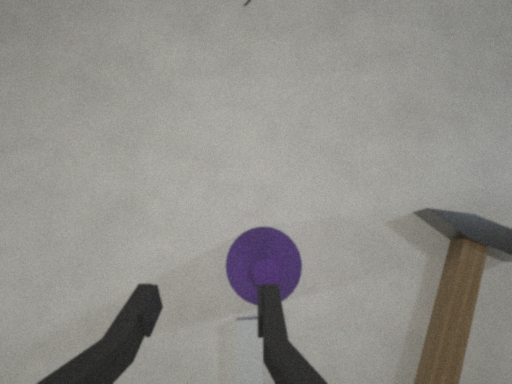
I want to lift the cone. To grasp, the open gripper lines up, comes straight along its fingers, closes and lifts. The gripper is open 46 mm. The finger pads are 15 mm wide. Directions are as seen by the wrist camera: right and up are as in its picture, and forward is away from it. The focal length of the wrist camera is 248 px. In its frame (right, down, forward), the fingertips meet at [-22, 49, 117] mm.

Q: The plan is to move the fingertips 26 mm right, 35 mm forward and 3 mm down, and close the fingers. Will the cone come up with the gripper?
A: Yes.

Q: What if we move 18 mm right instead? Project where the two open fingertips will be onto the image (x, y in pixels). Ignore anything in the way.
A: [198, 295] and [296, 295]

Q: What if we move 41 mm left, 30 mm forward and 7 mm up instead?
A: [111, 263] and [188, 263]
